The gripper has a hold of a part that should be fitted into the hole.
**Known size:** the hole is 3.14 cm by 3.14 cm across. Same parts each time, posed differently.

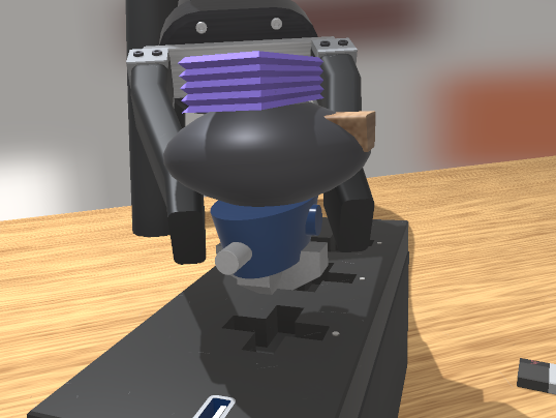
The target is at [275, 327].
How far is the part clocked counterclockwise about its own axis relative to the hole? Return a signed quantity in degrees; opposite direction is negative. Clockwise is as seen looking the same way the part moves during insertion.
0
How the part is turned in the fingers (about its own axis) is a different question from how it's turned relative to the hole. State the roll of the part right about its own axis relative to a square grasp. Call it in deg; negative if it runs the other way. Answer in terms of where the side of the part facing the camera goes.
-25
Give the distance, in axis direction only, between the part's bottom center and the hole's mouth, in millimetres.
13.4 mm

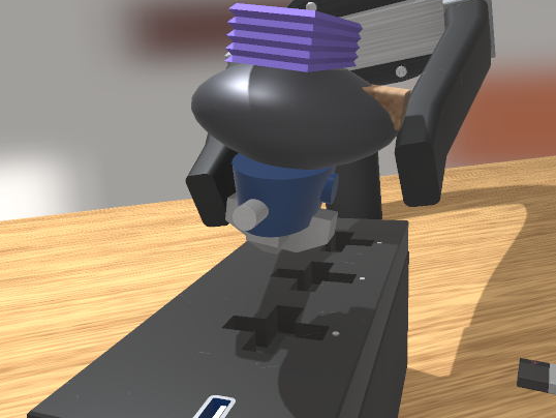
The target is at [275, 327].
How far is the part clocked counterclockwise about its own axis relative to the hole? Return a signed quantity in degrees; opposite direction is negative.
0
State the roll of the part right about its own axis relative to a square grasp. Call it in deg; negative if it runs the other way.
-1
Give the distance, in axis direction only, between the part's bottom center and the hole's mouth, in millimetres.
24.3 mm

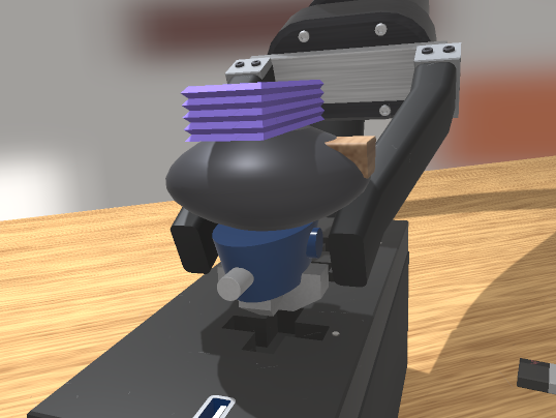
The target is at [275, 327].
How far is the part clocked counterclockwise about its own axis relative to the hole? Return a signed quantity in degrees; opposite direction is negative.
0
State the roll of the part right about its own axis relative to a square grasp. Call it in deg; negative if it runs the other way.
0
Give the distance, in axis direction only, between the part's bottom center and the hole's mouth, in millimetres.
6.8 mm

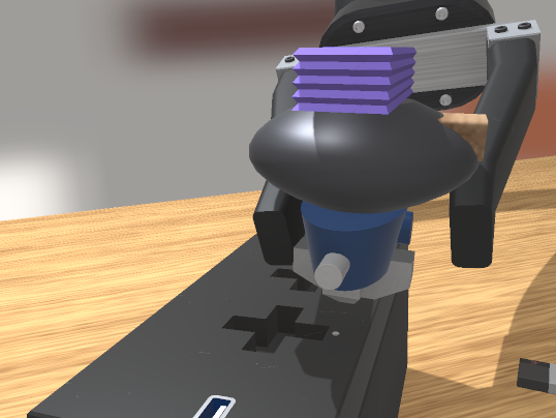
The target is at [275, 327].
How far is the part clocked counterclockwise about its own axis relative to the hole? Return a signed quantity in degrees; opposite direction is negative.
0
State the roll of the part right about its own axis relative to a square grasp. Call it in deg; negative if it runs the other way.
0
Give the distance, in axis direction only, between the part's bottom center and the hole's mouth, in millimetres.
13.8 mm

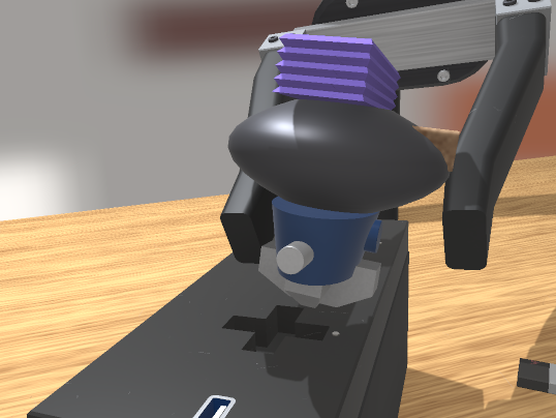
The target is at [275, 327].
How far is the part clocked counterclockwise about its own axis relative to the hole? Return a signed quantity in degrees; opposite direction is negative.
0
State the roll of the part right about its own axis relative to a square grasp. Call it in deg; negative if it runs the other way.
3
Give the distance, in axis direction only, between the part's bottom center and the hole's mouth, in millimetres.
13.2 mm
